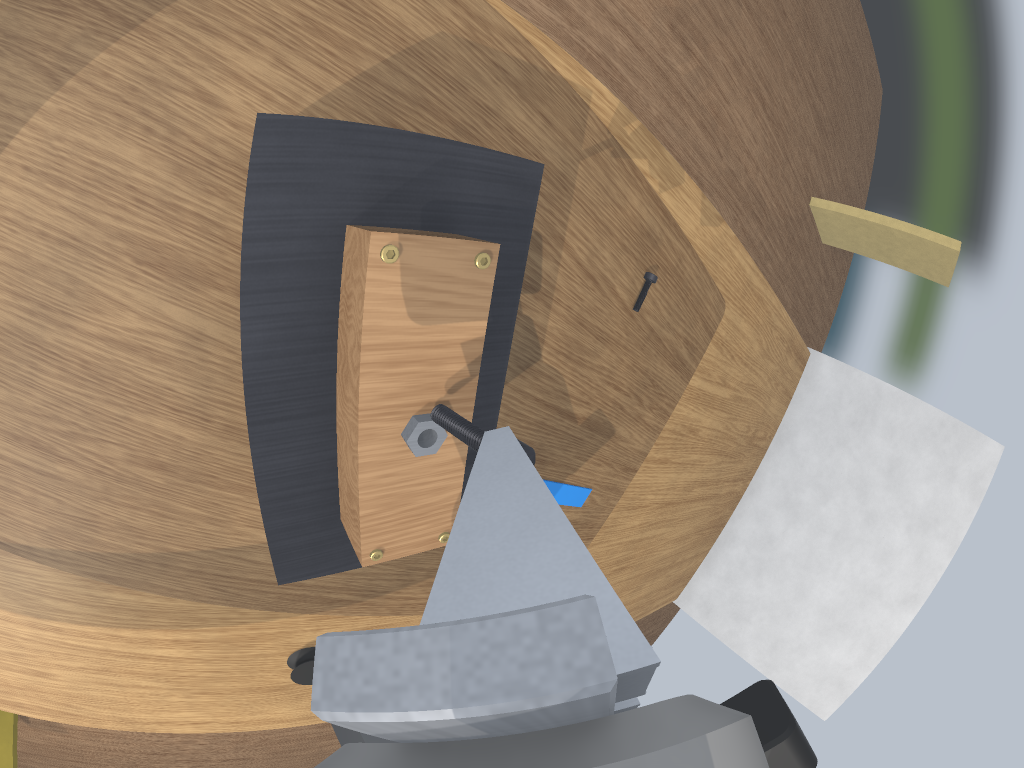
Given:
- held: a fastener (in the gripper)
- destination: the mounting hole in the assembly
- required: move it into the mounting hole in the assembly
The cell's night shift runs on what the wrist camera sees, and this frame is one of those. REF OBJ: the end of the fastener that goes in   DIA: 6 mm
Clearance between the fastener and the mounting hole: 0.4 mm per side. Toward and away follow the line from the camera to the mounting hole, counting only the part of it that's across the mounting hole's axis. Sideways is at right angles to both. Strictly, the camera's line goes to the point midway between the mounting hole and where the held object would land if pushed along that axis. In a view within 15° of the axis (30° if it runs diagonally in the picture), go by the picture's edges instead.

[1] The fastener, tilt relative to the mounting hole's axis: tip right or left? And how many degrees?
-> left, 8.4°

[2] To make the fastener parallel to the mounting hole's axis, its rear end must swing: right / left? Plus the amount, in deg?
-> left, 8.4°

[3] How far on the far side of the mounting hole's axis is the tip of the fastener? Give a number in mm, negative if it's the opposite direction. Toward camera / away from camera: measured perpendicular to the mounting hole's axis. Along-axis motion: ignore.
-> -5.8

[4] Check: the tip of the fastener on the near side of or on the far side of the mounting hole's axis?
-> near side

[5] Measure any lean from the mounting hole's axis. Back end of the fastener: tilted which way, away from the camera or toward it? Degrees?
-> Away from the camera, 5.8°

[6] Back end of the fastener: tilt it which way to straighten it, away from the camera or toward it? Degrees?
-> Toward the camera, 5.8°
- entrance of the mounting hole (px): (427, 438)
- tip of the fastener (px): (438, 412)
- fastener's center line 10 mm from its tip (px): (459, 426)
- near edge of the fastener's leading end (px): (433, 407)
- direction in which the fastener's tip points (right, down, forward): [-0.70, -0.35, 0.62]
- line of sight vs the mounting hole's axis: 39.7°
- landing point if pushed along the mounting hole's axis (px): (436, 410)
